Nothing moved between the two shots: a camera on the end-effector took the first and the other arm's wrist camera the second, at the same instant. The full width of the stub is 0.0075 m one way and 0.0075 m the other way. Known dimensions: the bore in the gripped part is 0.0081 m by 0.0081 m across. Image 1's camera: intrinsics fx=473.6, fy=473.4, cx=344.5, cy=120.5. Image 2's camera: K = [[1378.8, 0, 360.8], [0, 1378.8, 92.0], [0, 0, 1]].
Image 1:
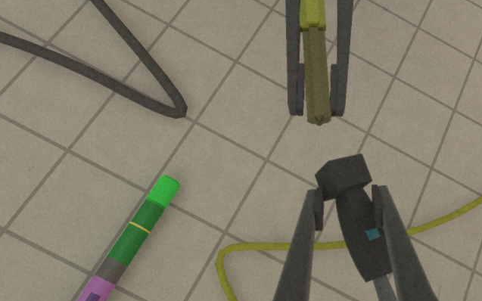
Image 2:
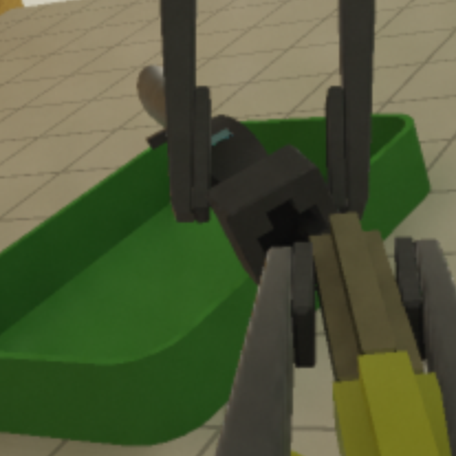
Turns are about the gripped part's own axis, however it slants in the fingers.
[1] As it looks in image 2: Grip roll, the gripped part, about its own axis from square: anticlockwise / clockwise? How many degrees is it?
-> Anticlockwise, 25°
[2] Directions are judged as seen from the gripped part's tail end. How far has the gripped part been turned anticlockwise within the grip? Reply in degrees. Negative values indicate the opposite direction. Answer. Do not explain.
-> -25
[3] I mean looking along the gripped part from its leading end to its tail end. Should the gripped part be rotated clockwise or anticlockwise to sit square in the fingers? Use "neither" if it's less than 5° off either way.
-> Clockwise
